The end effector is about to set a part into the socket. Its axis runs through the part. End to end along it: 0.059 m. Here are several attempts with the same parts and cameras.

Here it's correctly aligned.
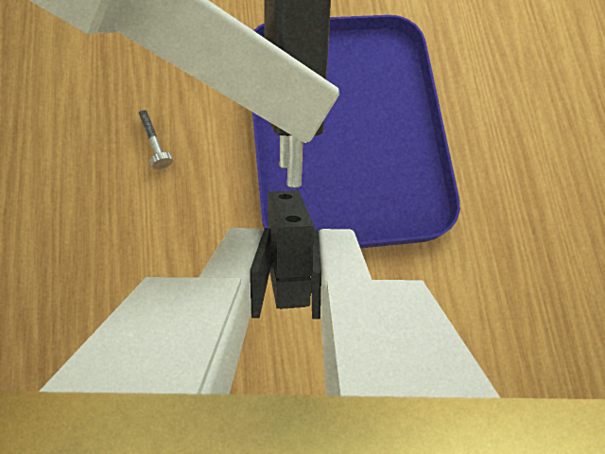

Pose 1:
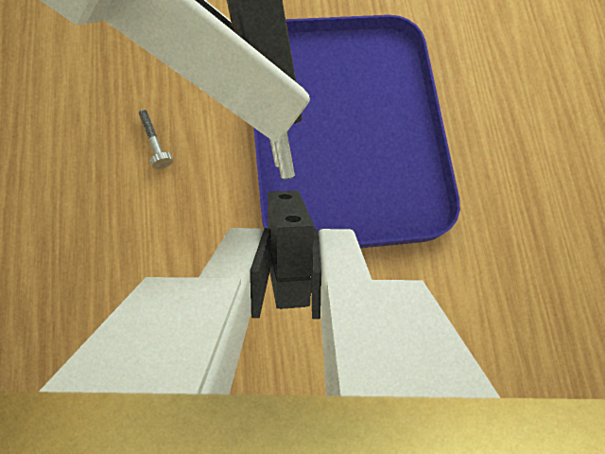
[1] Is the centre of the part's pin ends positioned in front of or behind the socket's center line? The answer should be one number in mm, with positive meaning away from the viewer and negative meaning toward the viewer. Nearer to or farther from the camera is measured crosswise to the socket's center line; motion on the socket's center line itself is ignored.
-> 6

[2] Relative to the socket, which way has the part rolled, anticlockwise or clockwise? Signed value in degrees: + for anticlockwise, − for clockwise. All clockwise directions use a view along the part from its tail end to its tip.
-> 0

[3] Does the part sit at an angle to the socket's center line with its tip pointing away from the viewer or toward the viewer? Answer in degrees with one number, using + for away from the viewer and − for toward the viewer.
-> -5

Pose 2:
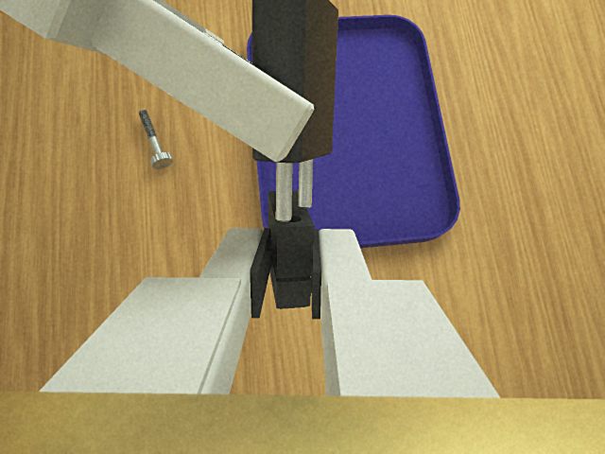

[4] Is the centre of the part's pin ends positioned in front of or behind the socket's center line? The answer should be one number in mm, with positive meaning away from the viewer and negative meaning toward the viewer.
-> -13

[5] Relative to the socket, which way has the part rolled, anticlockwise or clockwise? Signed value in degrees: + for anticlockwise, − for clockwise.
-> -29

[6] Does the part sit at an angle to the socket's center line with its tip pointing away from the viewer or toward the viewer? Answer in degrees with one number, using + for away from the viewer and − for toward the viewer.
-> -10

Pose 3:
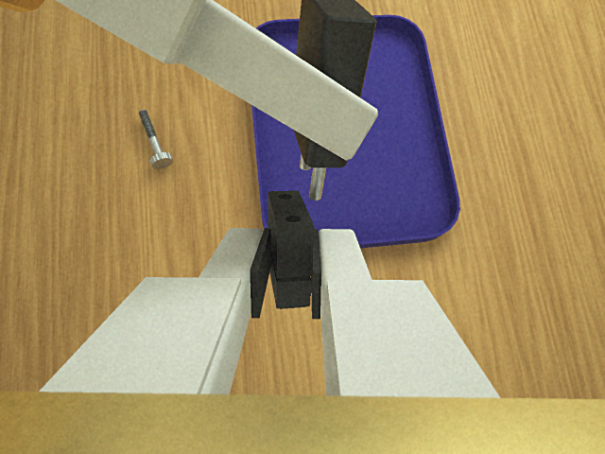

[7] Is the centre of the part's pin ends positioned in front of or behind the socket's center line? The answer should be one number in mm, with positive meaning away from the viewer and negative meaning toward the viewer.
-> 15

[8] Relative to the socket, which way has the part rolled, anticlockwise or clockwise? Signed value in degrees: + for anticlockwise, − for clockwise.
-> 1

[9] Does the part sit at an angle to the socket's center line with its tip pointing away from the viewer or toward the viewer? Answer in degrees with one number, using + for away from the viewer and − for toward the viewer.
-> 15

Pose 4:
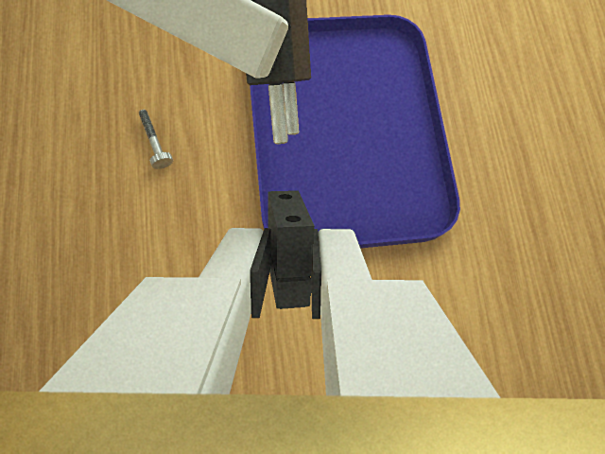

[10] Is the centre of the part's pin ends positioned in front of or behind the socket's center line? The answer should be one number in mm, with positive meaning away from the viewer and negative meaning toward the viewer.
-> 5

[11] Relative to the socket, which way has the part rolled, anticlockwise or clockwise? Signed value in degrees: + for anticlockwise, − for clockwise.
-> -19

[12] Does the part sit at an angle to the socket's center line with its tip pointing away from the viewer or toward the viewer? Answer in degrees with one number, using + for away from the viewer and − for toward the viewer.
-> -6

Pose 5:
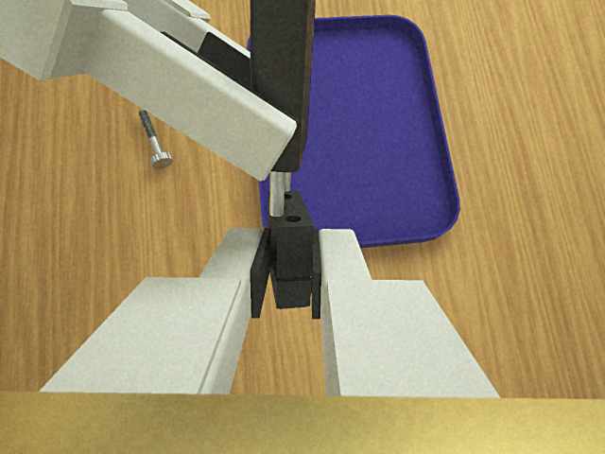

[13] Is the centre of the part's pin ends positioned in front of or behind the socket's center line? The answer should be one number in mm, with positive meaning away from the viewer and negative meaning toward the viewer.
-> -1

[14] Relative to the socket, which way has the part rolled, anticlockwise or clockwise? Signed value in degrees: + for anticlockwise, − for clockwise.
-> -14

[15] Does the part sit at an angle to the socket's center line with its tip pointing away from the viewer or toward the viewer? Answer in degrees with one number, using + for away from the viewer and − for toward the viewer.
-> 3
